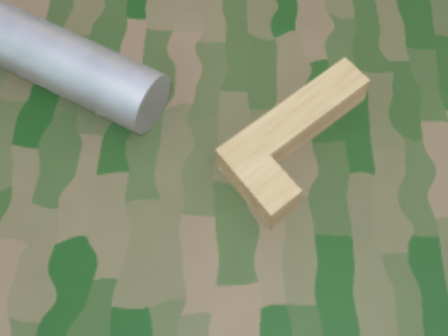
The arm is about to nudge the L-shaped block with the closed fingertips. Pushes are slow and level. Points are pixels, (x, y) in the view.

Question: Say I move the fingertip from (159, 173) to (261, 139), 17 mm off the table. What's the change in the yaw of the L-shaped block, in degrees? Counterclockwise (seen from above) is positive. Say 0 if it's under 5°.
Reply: 0
